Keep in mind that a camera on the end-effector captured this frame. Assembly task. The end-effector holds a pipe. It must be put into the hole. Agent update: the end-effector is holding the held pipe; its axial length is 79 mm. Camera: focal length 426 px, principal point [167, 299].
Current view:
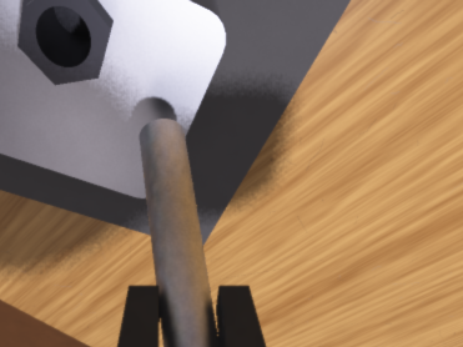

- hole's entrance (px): [63, 38]
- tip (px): [161, 136]
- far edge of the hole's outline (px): [61, 66]
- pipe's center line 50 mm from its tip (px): [183, 287]
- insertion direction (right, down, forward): [0.00, -0.75, 0.67]
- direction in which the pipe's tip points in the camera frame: [-0.11, -0.92, 0.37]
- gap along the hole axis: 4.6 mm
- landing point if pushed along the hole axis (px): [161, 128]
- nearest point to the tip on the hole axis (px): [60, 44]
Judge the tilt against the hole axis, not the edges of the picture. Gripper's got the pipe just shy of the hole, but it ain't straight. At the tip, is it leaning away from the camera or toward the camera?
Toward
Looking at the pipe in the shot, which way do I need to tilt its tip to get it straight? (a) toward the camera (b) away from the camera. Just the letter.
b
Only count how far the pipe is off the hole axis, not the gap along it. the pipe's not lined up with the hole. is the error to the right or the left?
to the right
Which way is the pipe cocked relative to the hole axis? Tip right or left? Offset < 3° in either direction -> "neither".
left
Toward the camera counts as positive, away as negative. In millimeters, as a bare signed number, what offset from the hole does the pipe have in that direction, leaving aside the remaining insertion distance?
-16.8
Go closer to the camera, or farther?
Closer.
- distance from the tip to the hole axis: 35.8 mm
